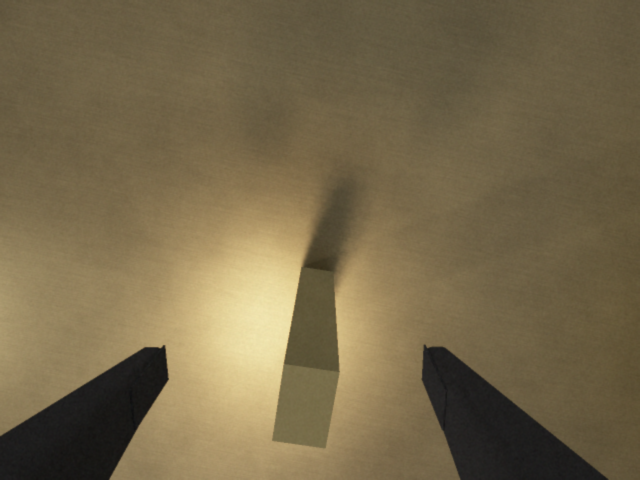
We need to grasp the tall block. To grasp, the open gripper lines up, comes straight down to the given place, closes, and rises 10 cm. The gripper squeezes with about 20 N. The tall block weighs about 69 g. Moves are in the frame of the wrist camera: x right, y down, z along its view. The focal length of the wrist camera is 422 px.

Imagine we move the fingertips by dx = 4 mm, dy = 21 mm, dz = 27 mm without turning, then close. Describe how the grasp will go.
It's held firmly, and lifts cleanly.

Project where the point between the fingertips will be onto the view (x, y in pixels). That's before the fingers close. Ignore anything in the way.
(308, 397)
